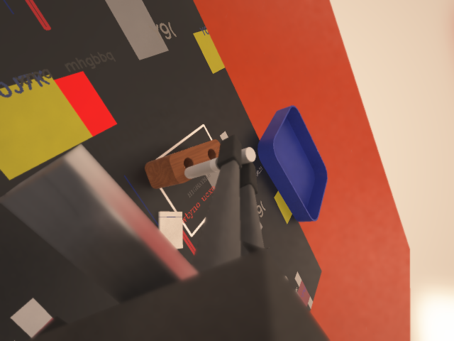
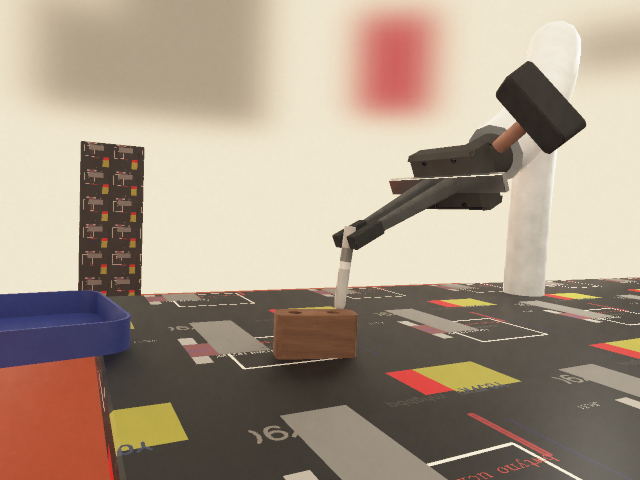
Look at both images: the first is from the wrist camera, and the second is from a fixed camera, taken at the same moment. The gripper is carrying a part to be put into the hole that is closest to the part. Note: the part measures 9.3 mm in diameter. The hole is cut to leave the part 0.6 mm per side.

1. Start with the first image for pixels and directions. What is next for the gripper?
Swing the part's back end 5 degrees away from the viewer, pivoting on its leading end. Shift the part 7.2 mm toward the top of the picture and 5.6 mm away from the viewer. Then slide it straight in.
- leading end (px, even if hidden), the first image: (186,173)
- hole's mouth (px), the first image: (189,164)
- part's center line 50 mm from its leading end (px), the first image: (230,160)
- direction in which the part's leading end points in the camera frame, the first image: [-0.69, 0.19, 0.70]
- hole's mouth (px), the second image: (333,312)
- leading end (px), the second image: (338,309)
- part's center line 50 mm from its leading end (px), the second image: (347,248)
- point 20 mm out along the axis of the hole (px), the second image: (334,287)
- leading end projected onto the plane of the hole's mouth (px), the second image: (338,310)
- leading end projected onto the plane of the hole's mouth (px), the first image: (186,174)
